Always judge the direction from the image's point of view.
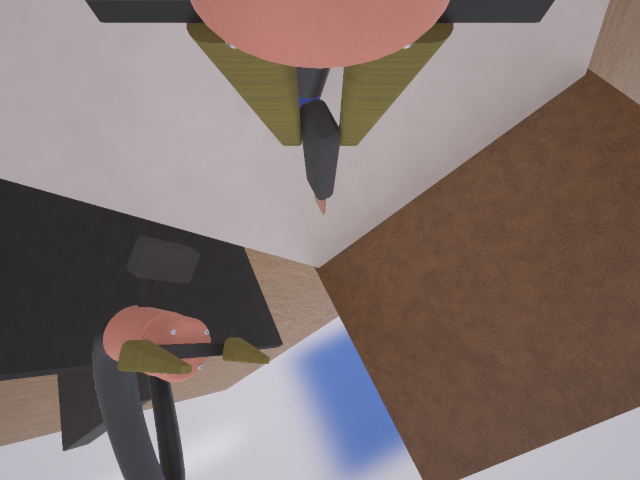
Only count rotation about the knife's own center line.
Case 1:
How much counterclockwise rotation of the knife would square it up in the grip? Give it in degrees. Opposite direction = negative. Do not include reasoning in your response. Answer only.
-27
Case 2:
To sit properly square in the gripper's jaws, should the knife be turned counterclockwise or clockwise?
clockwise
